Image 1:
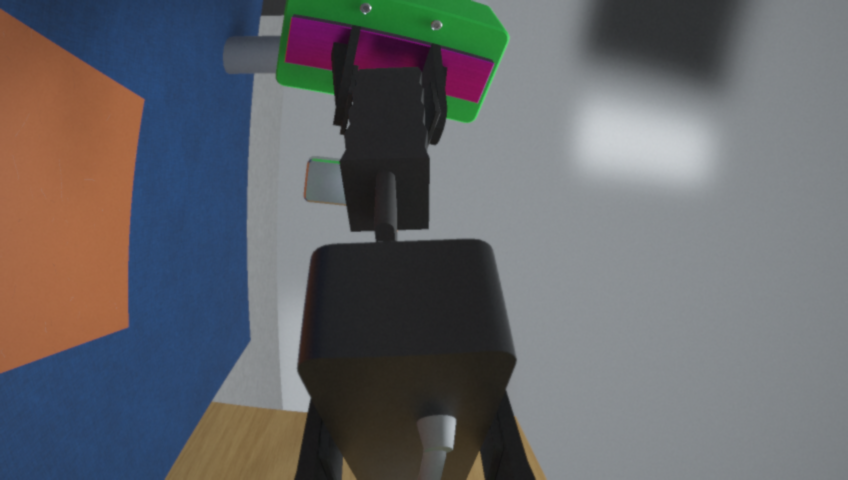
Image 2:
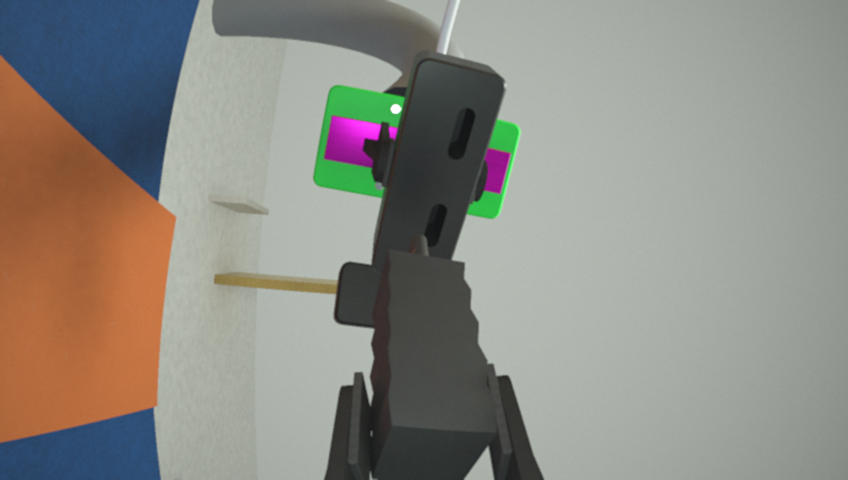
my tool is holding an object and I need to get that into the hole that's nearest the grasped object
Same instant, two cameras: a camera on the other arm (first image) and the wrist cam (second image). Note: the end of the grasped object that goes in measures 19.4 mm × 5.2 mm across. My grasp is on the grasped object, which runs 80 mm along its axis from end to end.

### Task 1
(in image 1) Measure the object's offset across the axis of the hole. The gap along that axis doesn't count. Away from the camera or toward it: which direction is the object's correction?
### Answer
Away from the camera.
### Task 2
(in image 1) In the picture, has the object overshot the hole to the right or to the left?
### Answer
It has overshot to the left.
